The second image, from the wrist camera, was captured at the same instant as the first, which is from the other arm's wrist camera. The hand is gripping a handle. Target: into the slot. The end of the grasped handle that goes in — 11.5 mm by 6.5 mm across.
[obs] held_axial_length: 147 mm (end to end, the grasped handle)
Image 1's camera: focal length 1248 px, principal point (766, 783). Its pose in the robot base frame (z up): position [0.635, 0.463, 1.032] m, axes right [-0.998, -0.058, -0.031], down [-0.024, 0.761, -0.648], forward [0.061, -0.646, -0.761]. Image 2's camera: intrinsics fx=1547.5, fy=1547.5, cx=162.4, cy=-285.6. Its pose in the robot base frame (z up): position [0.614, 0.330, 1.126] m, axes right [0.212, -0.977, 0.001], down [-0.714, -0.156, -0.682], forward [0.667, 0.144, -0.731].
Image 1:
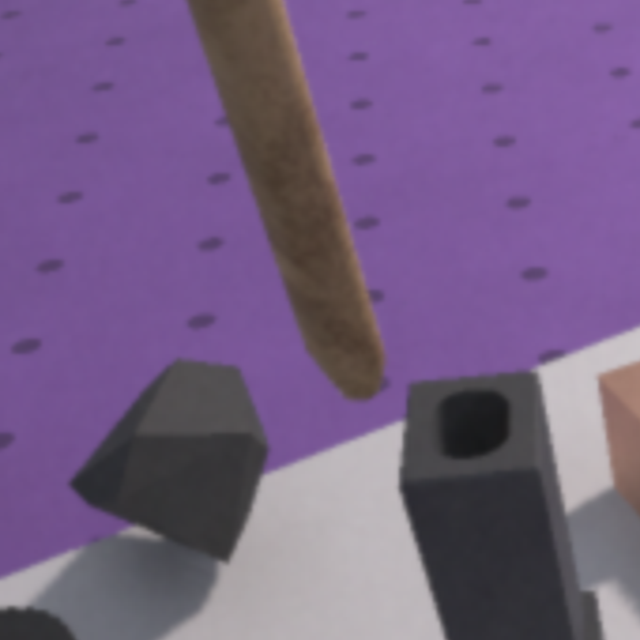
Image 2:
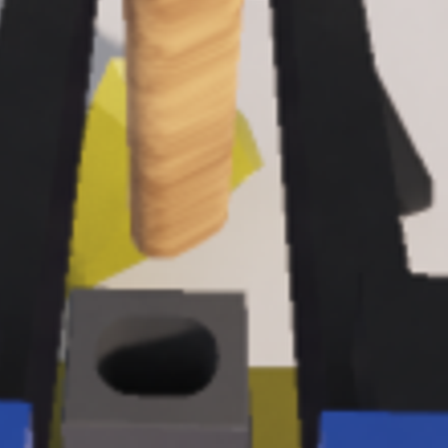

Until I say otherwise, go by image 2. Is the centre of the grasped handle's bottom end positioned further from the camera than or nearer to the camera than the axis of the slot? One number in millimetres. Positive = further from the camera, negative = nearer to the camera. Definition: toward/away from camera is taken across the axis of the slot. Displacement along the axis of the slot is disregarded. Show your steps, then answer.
Image 2: leading end at (178, 236), slot at (156, 355)
Image 1: leading end at (356, 385), slot at (471, 422)
Let g be the gap along the axis, d the offset away from image 2's camera, and s the offset to the right in image 2
s ≈ 2.4 mm
In image 2 it looks 12.4 mm out along the axis: 0.35 g + 0.94 d - 0.02 s = 12.4
In image 1 it looks 6.0 mm out along the axis: 0.85 g + 0.07 d + 0.52 s = 6.0
Solving: g = 4.6 mm, d = 11.5 mm
So: 11.5
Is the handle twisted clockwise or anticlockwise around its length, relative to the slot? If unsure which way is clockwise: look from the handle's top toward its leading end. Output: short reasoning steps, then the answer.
Across its leading end, its midline runs from (152, 250) to (205, 223)
Matched to the slot, that would run from (148, 236) to (209, 237)
So it's rolled about 29° anticlockwise
So: anticlockwise
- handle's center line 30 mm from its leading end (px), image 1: (263, 92)
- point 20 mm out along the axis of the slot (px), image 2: (156, 280)
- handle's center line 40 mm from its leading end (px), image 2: (182, 51)
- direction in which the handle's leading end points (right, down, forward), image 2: [0.00, 0.68, 0.73]
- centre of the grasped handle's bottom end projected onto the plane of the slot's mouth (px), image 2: (178, 254)
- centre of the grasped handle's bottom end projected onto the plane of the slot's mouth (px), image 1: (367, 422)
